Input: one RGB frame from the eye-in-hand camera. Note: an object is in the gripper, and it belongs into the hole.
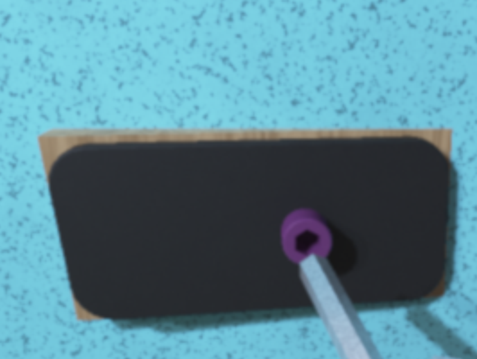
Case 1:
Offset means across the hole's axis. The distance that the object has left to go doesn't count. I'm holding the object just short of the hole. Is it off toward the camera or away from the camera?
It's off toward the camera.

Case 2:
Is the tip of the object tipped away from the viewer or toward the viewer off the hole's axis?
Toward
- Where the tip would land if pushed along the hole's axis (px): [307, 238]
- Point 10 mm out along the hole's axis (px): [310, 256]
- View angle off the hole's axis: 19°
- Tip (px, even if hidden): [312, 266]
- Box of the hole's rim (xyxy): [294, 229, 320, 255]
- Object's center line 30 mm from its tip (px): [354, 345]
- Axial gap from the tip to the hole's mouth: 20.0 mm
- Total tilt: 15°
